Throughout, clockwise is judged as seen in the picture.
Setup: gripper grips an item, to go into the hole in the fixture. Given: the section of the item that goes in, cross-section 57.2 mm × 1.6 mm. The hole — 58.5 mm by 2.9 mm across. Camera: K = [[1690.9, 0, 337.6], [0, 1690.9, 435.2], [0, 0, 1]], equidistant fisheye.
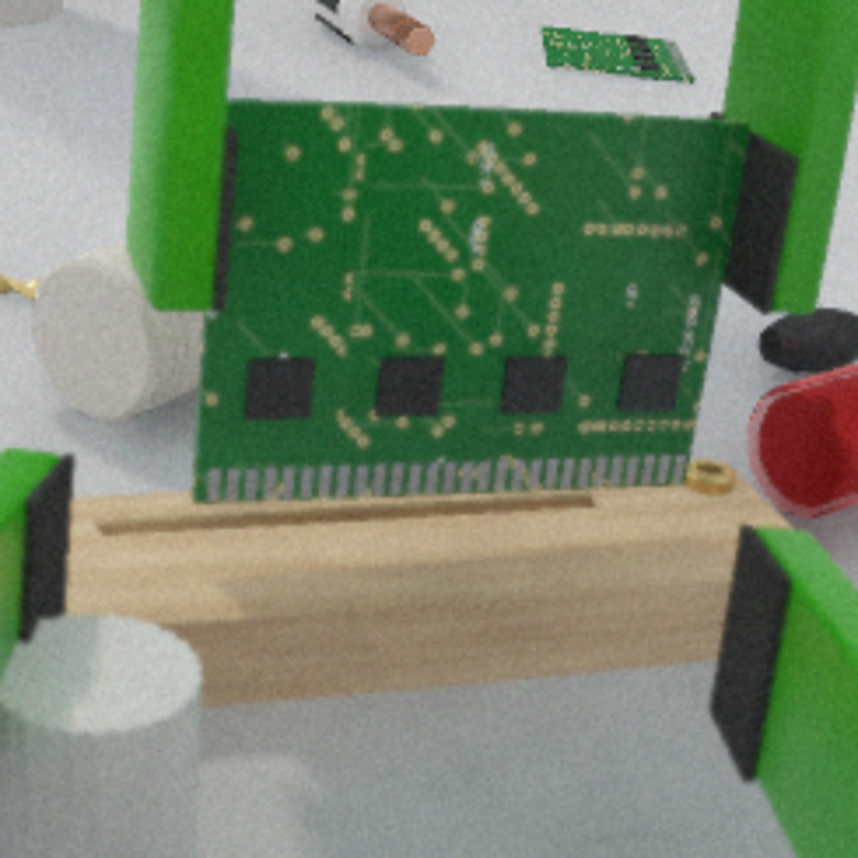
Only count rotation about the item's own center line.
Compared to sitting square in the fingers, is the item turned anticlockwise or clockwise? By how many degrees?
anticlockwise, 1°
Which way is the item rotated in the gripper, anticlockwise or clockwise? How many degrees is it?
anticlockwise, 1°
